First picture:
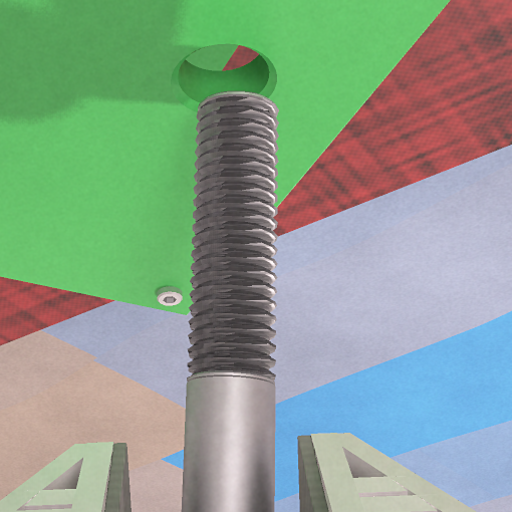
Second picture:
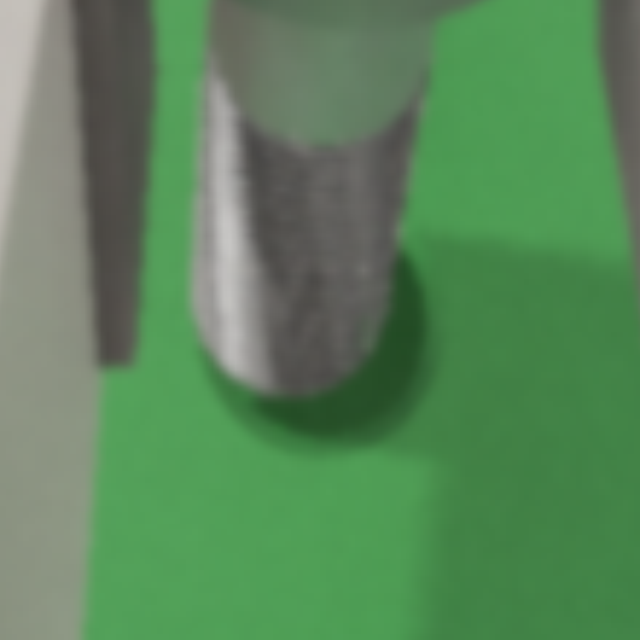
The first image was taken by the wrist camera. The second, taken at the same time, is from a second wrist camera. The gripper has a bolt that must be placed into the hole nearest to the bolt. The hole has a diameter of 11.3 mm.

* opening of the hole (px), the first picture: [223, 81]
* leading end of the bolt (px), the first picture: [237, 107]
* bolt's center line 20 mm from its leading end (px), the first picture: [233, 265]
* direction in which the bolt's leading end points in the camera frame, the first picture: [0.05, -0.92, 0.40]
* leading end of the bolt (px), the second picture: [288, 296]
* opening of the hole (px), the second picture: [319, 316]
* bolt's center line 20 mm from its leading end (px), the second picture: [306, 147]
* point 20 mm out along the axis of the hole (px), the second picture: [311, 302]
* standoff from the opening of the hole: 3.6 mm
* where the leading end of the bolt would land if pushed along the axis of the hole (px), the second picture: [290, 299]
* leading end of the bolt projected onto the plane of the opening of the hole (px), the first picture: [235, 85]

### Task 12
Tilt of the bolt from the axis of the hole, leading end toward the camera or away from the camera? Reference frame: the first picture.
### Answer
toward

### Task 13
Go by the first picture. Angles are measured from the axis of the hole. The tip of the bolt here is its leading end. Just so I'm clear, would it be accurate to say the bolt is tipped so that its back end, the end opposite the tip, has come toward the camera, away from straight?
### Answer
No

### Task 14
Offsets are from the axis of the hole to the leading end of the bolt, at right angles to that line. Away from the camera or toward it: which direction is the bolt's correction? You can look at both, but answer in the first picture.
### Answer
Toward the camera.

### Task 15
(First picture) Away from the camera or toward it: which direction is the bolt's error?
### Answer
Away from the camera.
